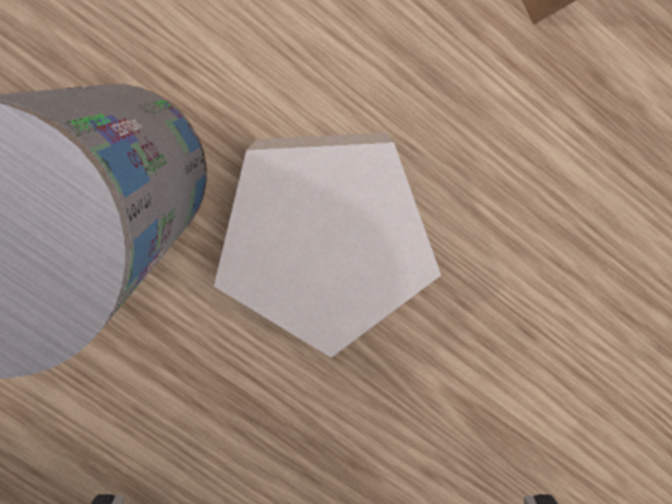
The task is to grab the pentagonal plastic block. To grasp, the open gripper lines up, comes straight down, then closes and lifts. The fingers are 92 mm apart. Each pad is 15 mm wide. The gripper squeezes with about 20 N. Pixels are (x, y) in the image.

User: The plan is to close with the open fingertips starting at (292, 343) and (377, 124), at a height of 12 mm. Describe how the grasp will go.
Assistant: It's held firmly, and lifts cleanly.
